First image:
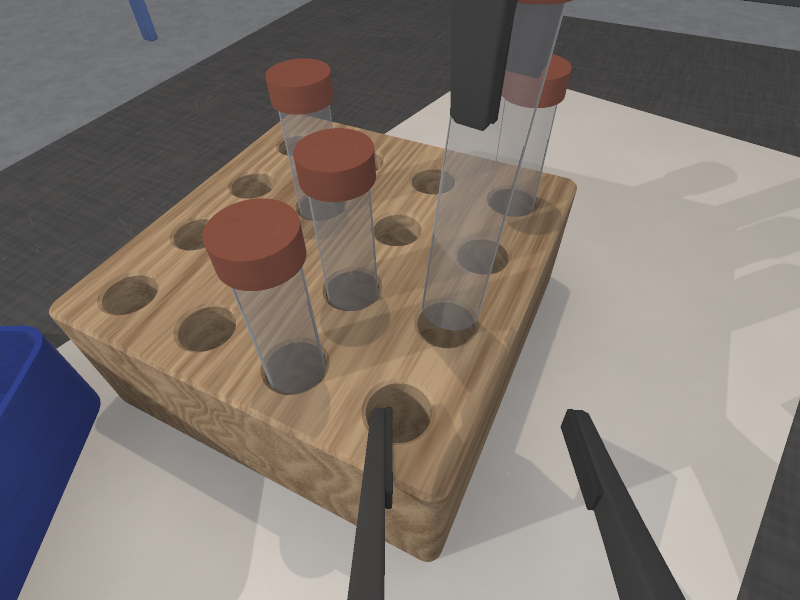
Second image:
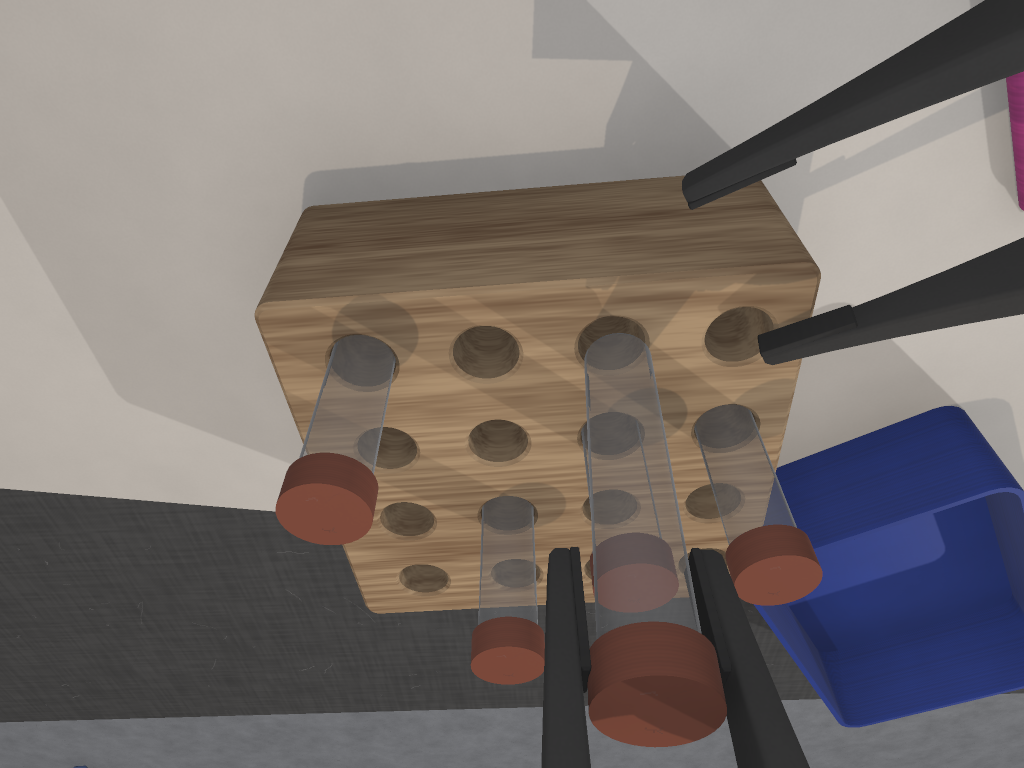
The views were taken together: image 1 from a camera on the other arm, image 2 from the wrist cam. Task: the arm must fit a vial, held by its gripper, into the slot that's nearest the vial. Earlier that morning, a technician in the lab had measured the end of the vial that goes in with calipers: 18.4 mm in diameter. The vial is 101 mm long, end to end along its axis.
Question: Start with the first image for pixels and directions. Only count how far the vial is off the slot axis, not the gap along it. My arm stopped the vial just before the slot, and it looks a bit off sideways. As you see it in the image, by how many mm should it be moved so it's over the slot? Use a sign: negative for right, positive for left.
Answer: +1 mm
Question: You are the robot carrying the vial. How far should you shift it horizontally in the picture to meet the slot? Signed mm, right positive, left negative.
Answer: -1 mm
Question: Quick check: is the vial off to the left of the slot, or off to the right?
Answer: It's off to the right.
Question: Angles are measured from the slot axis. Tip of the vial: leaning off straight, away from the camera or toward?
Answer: Toward
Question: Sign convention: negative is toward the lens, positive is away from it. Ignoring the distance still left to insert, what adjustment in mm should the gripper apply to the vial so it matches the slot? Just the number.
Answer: 1
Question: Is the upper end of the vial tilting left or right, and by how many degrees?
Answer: Right, 5 degrees
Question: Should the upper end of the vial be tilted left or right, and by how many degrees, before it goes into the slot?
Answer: Left, 5 degrees
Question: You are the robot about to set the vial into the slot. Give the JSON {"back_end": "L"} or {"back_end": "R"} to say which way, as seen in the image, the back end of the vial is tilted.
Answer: {"back_end": "R"}
